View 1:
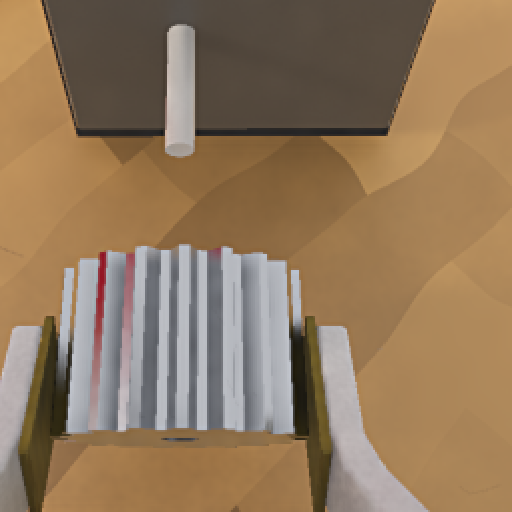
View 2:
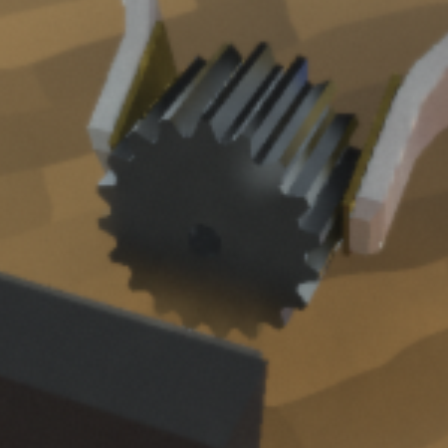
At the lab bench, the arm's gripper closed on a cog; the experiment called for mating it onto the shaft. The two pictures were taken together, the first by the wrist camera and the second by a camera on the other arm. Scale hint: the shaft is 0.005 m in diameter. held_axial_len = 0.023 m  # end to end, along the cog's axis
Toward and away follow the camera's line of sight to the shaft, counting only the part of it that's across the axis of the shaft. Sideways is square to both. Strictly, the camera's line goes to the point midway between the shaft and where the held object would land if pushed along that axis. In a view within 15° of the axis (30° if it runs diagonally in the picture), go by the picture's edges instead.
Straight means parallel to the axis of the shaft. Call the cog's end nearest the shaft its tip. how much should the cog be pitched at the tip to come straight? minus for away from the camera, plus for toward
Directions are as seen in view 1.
-5.4°
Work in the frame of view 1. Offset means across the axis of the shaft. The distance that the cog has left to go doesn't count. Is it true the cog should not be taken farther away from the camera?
Yes
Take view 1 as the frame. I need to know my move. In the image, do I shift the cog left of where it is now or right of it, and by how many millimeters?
Left of it, 0.9 mm
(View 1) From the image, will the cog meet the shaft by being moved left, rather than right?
Yes
